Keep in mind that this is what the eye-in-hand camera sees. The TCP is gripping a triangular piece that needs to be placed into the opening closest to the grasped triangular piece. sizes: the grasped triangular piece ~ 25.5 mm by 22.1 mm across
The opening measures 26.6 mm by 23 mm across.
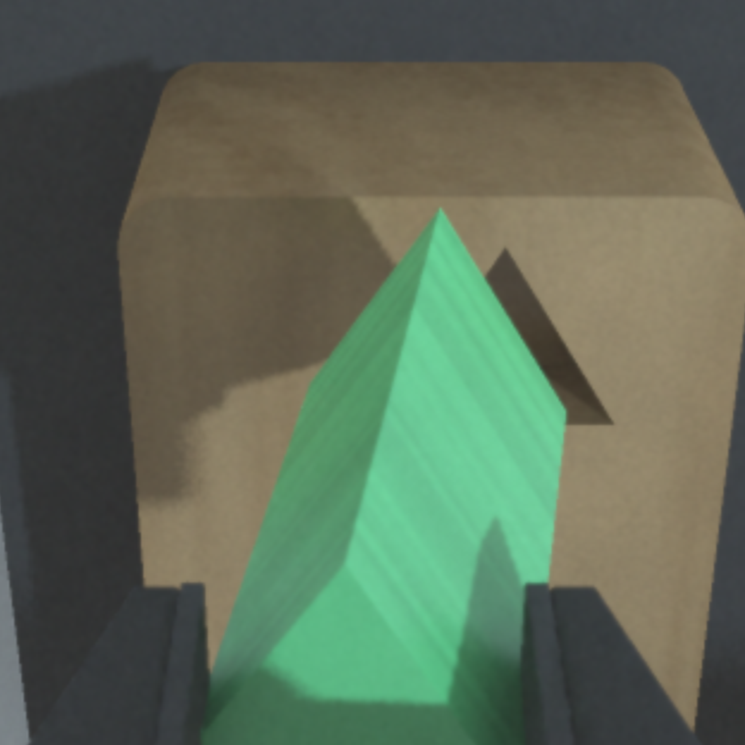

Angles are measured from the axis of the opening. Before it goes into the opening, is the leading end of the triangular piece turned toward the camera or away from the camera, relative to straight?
toward
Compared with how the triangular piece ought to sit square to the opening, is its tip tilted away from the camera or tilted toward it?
Toward it
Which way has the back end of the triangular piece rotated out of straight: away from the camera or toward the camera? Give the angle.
Away from the camera, 3°
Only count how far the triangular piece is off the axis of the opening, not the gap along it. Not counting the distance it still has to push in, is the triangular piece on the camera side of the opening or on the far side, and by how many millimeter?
On the camera side, 16.2 mm.
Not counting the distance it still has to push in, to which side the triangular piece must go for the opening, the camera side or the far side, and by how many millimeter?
To the far side, 16.2 mm.
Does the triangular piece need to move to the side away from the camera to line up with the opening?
Yes
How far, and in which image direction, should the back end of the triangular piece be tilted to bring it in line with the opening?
11° to the right
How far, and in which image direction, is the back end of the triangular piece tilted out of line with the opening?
11° to the left
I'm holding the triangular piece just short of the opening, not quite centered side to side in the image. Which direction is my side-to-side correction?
Rightward.
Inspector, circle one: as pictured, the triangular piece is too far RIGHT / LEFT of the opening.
Left
